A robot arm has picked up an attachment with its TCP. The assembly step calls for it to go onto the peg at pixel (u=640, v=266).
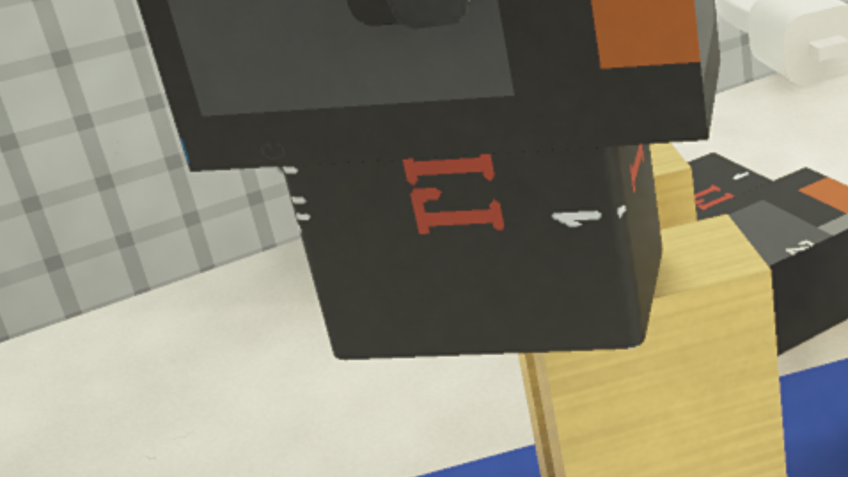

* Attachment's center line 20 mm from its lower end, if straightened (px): (475, 131)

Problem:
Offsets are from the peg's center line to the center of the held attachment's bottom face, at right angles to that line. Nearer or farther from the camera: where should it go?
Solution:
farther

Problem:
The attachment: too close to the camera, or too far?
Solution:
Too close

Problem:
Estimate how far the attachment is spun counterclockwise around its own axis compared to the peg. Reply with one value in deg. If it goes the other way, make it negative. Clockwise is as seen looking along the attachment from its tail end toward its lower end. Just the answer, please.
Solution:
-22

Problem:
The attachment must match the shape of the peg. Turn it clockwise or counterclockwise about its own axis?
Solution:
Counterclockwise

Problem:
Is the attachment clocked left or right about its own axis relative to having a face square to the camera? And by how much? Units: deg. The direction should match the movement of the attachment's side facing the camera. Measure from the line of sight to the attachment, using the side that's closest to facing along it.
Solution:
19 degrees left
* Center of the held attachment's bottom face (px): (507, 300)
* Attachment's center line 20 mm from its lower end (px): (474, 131)
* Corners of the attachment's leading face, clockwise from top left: (394, 258), (664, 245), (644, 350), (329, 362)

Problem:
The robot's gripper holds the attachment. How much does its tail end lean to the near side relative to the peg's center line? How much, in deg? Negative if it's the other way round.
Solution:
0
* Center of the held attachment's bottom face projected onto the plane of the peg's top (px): (507, 302)
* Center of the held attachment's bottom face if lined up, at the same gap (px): (639, 264)
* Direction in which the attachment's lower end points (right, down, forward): [0.10, 0.91, 0.40]
